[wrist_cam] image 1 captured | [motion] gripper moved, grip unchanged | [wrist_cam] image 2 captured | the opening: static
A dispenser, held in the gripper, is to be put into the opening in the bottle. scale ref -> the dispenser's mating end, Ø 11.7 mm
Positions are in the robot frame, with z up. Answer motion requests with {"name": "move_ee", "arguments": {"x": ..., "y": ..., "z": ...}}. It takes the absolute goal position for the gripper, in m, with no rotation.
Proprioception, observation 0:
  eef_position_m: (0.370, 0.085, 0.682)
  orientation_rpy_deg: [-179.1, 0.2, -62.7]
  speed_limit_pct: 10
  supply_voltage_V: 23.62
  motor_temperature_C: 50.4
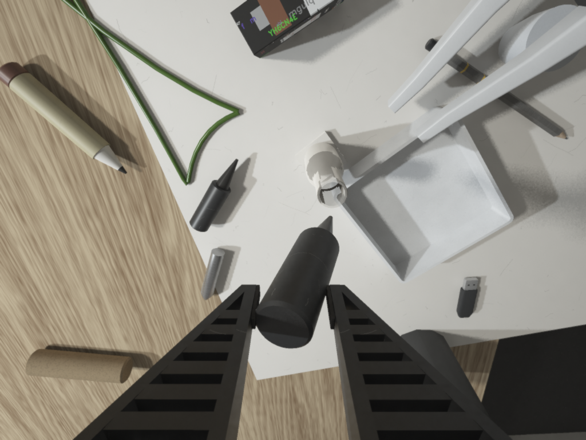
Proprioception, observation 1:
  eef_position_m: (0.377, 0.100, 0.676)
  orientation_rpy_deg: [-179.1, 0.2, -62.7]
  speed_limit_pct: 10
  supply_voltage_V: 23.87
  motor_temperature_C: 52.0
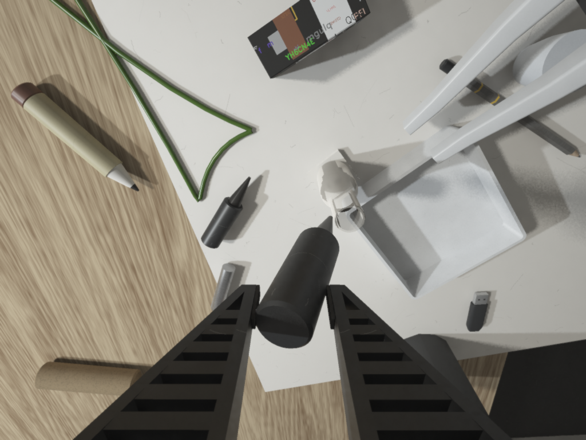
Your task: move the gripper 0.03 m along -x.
{"name": "move_ee", "arguments": {"x": 0.347, "y": 0.100, "z": 0.676}}
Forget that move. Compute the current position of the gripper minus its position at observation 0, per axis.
(0.007, 0.015, -0.006)
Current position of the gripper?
(0.377, 0.100, 0.676)
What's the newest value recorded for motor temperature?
52.0 C
